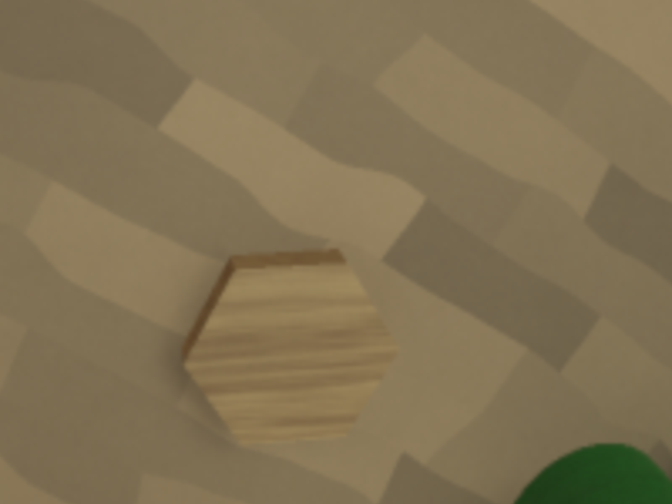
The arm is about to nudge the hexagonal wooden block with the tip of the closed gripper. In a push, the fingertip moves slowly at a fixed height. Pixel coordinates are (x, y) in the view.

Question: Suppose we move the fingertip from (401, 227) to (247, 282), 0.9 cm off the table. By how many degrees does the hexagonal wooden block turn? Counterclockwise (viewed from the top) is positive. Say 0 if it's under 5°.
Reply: 43
